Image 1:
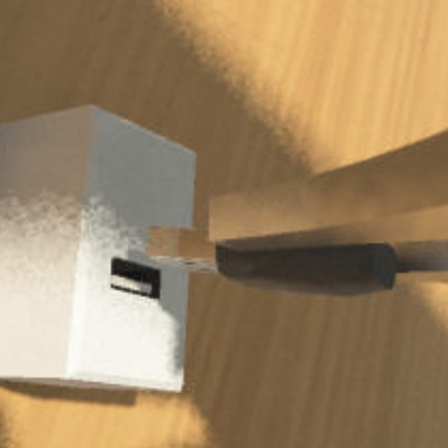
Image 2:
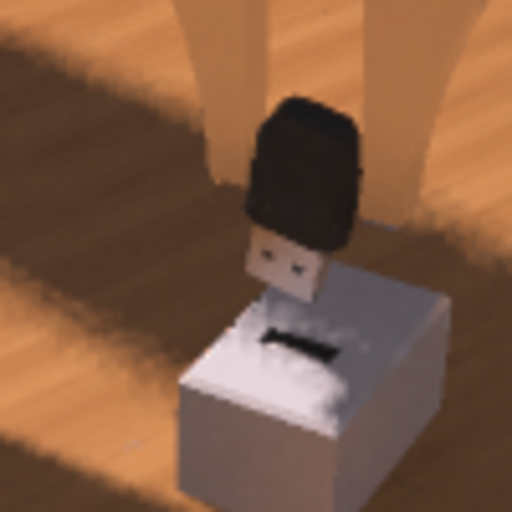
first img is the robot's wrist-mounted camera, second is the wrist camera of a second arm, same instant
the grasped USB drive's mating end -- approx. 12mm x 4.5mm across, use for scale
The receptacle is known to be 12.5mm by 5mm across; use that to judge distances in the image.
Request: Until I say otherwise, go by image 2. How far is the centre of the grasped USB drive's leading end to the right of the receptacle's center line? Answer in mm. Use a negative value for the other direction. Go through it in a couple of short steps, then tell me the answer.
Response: Tip at [284, 280], receptacle at [298, 346]
Gap along the axis ≈ 9.2 mm
Pushed straight in, it lands at [282, 327]
Its miss has a component of 17.1 px left
Scale that way ≈ 6.32 px/mm
Offset = 17.1 / 6.32 = 2.7 mm
Answer: -2.7
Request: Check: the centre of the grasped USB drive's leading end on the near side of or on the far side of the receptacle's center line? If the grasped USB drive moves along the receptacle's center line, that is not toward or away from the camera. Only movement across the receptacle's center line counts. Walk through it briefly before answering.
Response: Image 2: tip at [284, 280], receptacle at [298, 346]
Image 1: tip at [165, 249], receptacle at [136, 278]
Let g be the gap along the axis, d the offset away from image 2's camera, and s the offset to the right in image 2
s ≈ -2.7 mm
In image 2 it looks 10.3 mm out along the axis: 0.81 g + 0.59 d = 10.3
In image 1 it looks -4.1 mm across the axis (down is positive): -0.97 d - 0.25 s = -4.1
Solving: g = 9.1 mm, d = 4.9 mm
Answer: far side
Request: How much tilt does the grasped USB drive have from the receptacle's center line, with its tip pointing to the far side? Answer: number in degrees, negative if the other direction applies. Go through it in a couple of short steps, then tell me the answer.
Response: If it were straight, the grasped USB drive would be seen about 56° from end-on
It's seen about 47° from end-on
Its rear end leans 56 - 47 = 9° to the near side, so its tip points to the far side
Answer: 9
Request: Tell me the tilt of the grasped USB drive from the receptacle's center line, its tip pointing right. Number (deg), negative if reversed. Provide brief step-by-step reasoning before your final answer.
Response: Tip at [284, 280]
30 mm back along its center line: [314, 133]
If it were straight, that would be at [292, 113]
The difference has a component of 23.5 px right
At about 6.86 px/mm, that's 23.5 / 6.86 = 3.4 mm
Its rear end leans asin(3.4 / 30) = 7° that way, so its tip points left
Answer: -7
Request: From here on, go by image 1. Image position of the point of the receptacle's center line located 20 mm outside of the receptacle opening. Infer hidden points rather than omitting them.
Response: [242, 272]
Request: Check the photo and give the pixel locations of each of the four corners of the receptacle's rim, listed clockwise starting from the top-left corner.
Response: [111, 255], [161, 269], [159, 300], [109, 288]
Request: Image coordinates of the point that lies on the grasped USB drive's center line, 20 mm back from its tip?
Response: [291, 257]
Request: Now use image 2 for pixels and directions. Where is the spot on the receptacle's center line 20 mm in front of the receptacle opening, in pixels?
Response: [304, 240]
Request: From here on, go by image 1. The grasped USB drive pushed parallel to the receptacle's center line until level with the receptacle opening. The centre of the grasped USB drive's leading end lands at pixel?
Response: [119, 253]
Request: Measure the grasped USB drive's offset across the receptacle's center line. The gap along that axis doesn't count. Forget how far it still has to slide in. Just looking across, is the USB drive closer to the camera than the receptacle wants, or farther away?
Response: closer
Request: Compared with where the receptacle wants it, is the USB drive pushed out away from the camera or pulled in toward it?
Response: Pulled in
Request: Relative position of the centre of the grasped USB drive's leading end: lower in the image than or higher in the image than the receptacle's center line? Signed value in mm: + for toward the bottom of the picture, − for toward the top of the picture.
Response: -4.2
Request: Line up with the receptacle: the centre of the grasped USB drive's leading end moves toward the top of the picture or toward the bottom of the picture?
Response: down
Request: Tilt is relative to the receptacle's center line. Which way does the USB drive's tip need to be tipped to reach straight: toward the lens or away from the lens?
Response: Away from the lens, by 9°.
